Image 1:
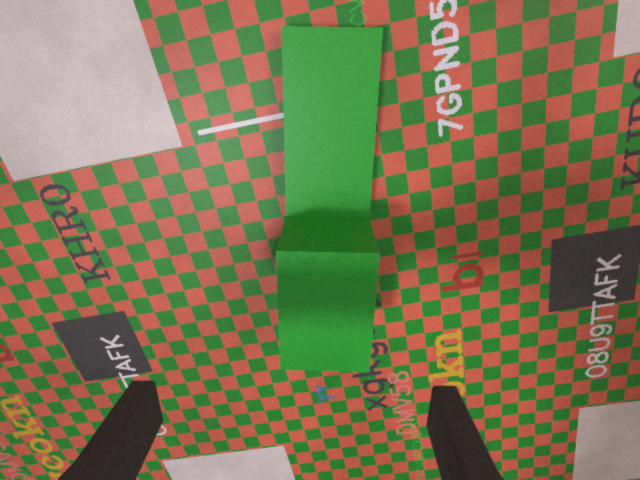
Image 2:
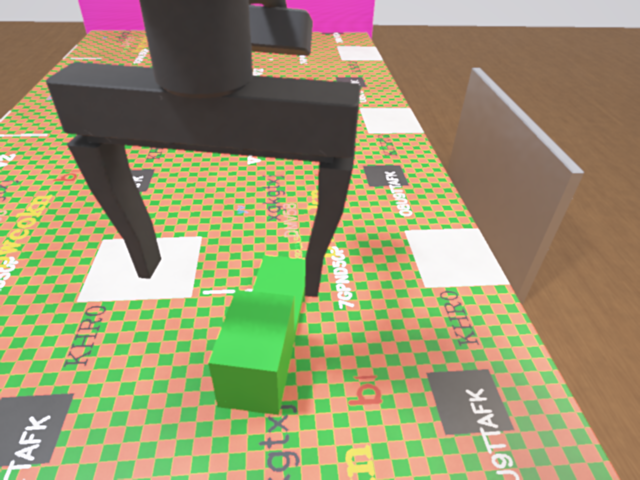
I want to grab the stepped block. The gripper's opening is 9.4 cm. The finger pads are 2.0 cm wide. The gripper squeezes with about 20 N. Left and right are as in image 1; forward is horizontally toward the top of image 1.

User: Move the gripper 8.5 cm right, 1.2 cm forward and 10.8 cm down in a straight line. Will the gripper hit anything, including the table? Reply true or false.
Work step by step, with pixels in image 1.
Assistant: Path of the gripper's tip: (293, 404) to (451, 244)
Height above the table: 10.2 cm to -0.6 cm
After 6.4 cm, a finger hits the stepped block at (284, 326).
Answer: true
